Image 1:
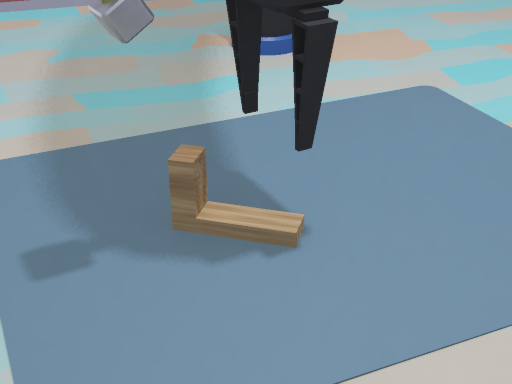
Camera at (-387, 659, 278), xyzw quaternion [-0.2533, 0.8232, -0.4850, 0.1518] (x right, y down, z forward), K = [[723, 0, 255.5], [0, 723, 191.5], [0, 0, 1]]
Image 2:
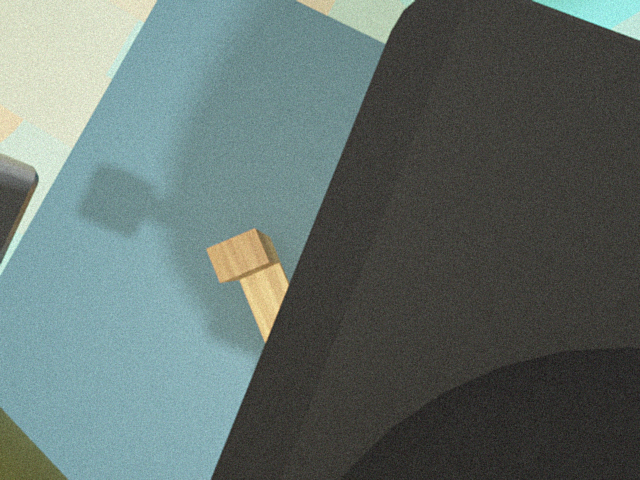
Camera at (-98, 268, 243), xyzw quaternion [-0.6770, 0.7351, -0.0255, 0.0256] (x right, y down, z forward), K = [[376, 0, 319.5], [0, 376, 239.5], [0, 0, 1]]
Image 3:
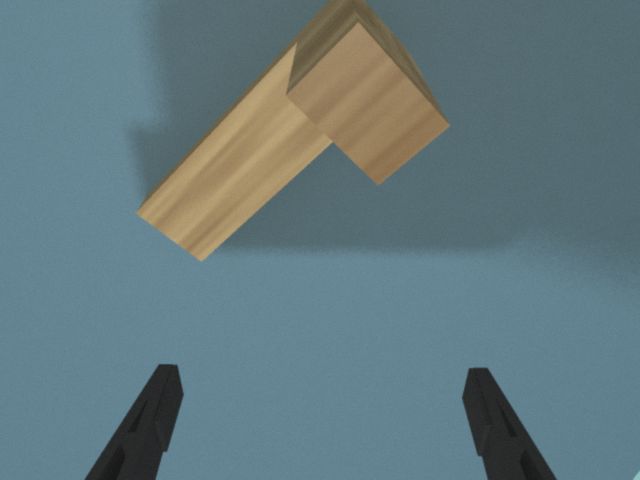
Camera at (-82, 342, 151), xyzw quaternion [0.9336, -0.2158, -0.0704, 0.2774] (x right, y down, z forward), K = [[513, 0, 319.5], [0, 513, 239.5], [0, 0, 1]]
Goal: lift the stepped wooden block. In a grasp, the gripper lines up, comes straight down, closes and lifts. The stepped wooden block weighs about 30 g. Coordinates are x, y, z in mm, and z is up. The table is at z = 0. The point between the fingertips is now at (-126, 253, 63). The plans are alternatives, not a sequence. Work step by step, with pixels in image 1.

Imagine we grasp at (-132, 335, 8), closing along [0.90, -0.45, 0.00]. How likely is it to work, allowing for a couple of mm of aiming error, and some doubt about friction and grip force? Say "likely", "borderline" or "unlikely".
Open fingertips: (193, 223) and (240, 273)
Their height above the table: 8 mm
Way in: a finger hits the stepped wooden block at (189, 163).
Answer: unlikely

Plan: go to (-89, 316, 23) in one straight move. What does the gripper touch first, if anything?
Path of the gripper's tip: (275, 129) to (184, 198)
Height above the table: 63 mm to 23 mm
Nothing is in the way.
Answer: Nothing
